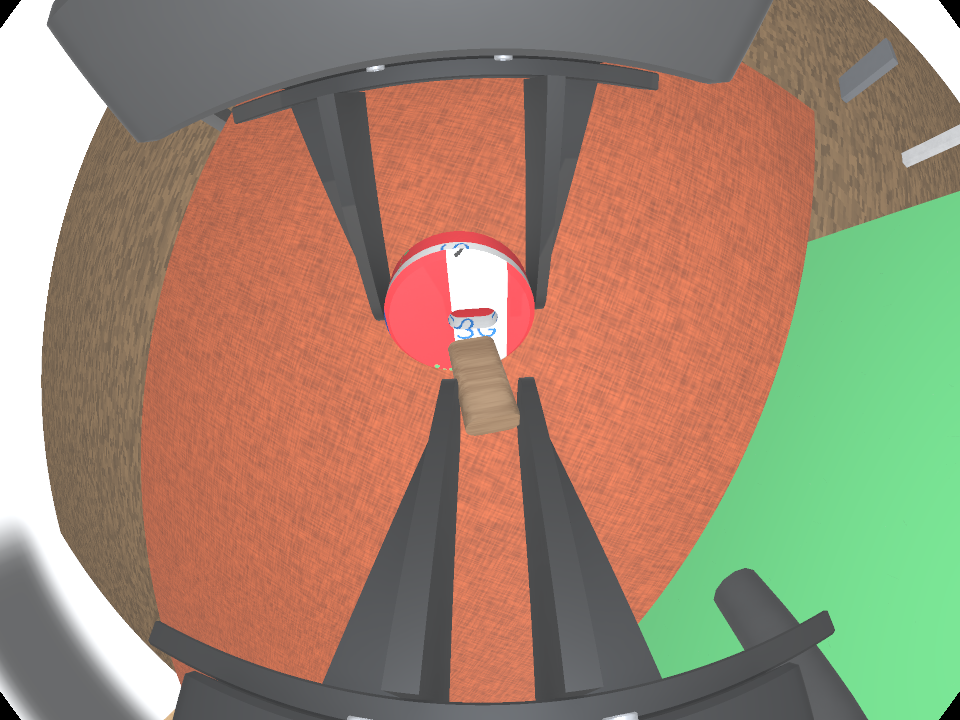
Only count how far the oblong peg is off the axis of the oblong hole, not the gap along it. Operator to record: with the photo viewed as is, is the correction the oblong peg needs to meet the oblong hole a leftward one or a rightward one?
Rightward

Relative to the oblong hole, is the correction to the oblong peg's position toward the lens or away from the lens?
Toward the lens

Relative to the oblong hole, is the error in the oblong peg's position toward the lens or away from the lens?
Away from the lens

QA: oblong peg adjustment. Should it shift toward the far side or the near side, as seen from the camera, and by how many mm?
Near side, 5.3 mm

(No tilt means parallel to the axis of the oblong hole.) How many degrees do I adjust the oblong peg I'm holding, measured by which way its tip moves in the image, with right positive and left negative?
8°
